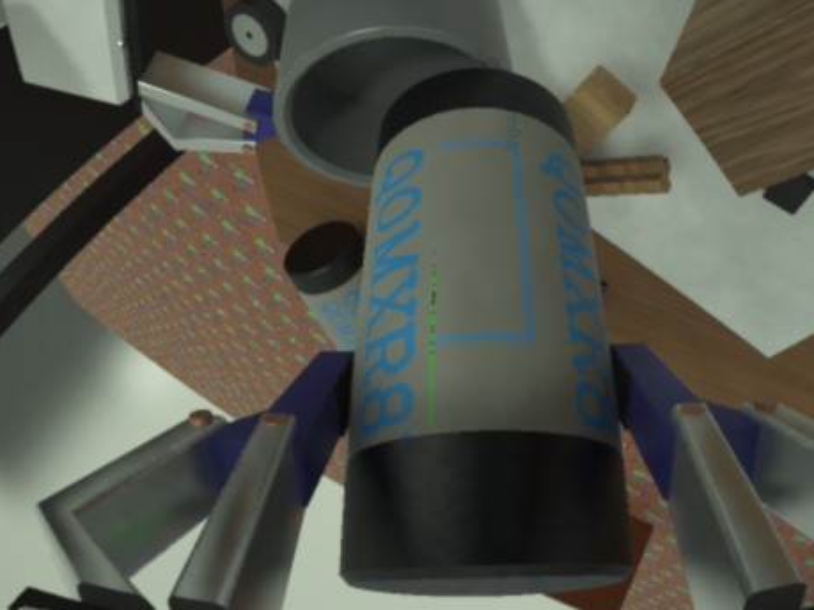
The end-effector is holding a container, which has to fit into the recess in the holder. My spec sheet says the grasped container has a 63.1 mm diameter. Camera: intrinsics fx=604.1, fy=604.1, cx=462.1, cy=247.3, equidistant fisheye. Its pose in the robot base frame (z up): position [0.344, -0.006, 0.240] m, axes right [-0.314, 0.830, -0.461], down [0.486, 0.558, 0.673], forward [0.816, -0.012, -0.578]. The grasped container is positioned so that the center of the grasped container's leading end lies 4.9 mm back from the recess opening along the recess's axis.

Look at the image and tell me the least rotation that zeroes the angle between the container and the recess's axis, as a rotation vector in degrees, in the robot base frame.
[-7, 5, -3]
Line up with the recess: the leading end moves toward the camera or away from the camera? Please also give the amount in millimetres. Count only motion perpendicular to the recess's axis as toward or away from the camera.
toward, 8.0 mm
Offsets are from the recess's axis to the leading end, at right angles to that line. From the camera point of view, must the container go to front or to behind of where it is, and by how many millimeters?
To front, 8.0 mm
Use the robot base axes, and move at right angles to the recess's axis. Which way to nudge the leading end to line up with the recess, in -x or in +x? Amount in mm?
+x, 0.8 mm
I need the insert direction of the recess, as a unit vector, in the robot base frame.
[-0.01, -0.57, -0.82]
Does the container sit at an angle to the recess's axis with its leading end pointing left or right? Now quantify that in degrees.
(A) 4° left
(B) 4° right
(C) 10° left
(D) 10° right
B
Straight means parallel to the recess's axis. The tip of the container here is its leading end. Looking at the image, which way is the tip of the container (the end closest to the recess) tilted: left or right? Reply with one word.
right
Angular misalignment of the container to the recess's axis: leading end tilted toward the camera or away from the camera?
away
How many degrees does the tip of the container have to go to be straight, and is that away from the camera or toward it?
8°, toward the camera
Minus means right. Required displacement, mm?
25.2 mm
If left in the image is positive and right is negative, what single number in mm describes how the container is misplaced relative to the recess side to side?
-25.2 mm
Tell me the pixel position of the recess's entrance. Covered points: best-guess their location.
(396, 120)
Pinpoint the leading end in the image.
(476, 141)
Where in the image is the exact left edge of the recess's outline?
(292, 131)
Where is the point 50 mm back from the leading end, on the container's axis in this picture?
(480, 269)
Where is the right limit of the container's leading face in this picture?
(566, 140)
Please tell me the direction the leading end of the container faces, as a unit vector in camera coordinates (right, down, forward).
[-0.01, -0.81, 0.59]
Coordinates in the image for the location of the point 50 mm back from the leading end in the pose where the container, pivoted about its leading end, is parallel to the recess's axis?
(493, 280)
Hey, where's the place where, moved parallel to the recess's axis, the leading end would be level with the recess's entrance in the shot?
(475, 130)
